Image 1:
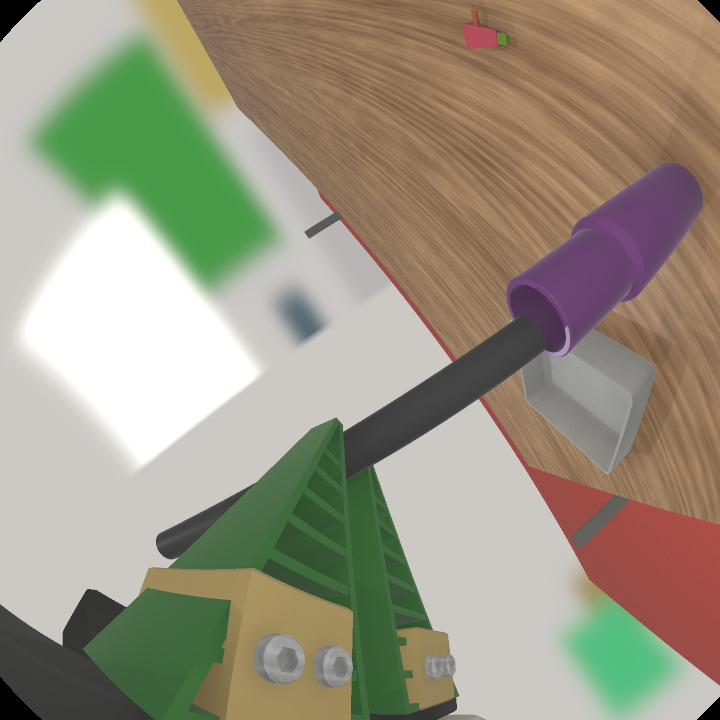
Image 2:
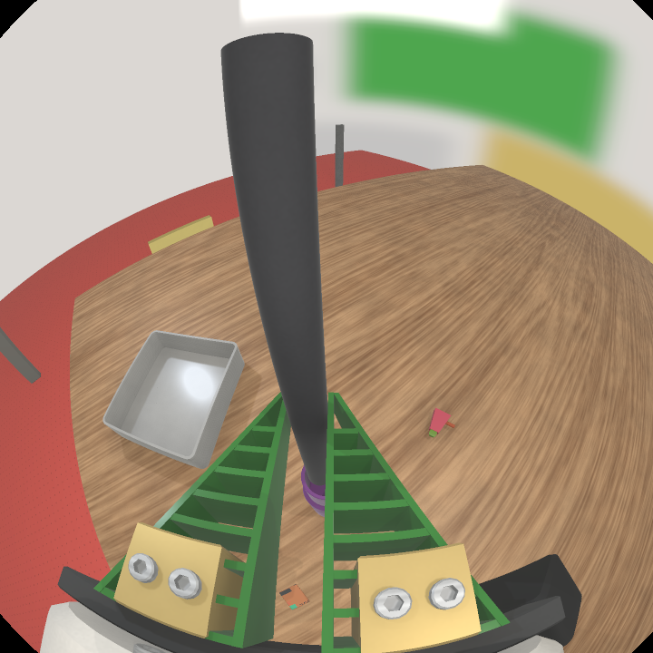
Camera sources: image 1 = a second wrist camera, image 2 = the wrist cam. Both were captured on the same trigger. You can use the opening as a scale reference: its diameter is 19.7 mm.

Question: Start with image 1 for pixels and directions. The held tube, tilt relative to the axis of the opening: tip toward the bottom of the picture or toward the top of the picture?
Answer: down

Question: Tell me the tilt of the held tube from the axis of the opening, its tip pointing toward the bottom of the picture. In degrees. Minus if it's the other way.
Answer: 2

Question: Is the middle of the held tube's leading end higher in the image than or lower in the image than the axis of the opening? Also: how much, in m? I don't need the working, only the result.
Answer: lower, 0.002 m

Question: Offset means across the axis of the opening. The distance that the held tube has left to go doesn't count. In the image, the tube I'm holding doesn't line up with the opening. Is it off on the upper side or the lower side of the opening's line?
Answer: lower

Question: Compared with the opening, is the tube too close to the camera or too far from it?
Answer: Too far

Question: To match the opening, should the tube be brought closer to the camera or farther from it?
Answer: Closer

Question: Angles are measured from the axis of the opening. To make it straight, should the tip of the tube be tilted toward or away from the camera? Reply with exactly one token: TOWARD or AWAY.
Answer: AWAY

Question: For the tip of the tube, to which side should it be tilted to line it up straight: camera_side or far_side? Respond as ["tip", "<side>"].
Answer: ["tip", "far_side"]
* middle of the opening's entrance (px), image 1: (536, 319)
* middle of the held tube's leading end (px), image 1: (531, 333)
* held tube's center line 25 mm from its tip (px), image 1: (451, 389)
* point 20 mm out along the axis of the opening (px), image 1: (477, 365)
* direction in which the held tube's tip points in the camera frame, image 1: [0.84, -0.54, -0.07]
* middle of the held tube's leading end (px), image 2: (320, 474)
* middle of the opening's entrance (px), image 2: (326, 475)
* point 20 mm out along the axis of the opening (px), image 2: (324, 465)
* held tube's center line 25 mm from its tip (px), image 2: (316, 455)
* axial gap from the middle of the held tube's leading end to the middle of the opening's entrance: 0.003 m
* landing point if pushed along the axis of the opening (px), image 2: (320, 475)
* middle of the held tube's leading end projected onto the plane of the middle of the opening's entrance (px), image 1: (538, 327)

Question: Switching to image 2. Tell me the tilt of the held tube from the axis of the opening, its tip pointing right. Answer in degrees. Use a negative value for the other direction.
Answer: 1
